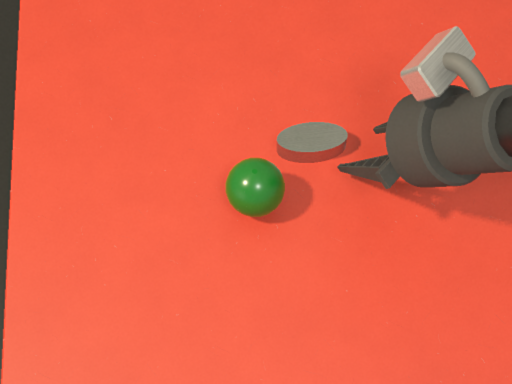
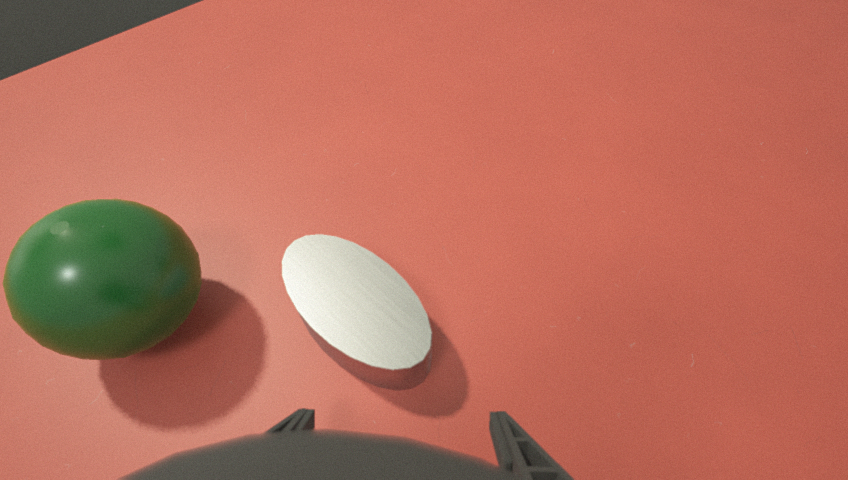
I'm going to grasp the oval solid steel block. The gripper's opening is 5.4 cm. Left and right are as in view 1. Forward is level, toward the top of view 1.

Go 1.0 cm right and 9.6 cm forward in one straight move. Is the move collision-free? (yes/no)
no
